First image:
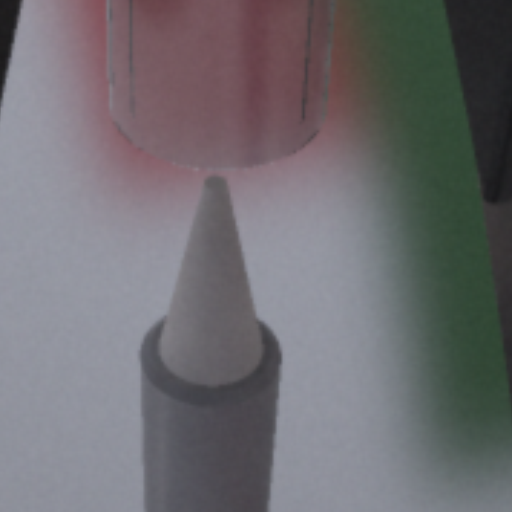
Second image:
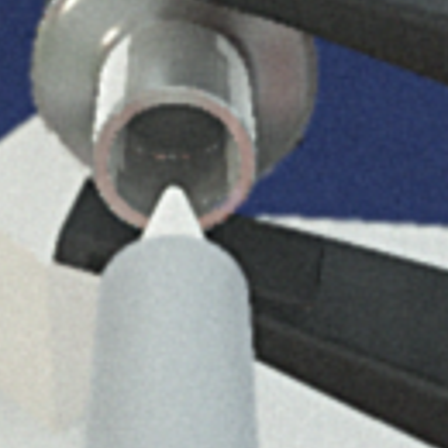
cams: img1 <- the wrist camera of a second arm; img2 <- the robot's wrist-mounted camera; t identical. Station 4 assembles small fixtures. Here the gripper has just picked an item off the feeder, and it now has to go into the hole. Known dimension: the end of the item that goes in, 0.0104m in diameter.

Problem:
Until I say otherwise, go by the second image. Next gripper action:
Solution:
It's lined up and straight, so guide it straight in.
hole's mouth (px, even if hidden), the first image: (217, 105)
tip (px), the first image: (215, 182)
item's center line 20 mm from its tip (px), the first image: (211, 334)
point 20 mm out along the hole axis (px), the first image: (213, 272)
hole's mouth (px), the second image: (173, 163)
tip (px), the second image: (173, 196)
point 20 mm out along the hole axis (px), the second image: (173, 244)
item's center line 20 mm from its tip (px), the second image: (172, 285)
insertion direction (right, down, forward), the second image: [0.00, -0.65, 0.76]
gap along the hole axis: 8.7 mm
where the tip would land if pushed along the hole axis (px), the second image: (173, 163)
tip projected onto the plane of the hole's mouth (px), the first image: (217, 105)
